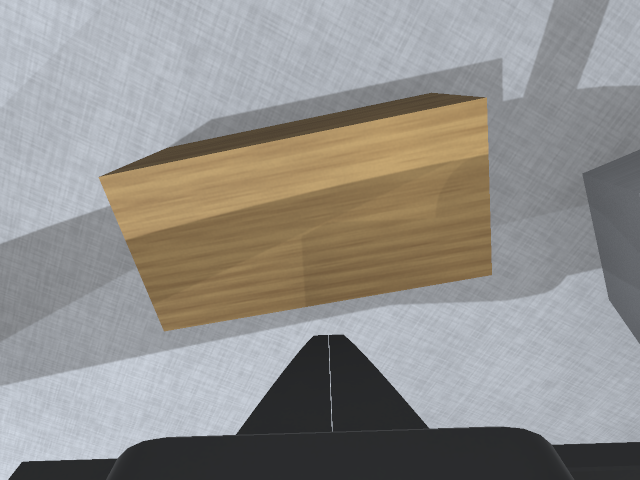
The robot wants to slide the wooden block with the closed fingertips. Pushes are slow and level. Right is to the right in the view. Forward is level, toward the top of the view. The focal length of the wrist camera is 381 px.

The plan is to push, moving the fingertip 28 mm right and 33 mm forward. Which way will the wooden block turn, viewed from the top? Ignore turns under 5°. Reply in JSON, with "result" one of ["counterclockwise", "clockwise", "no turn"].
{"result": "counterclockwise"}
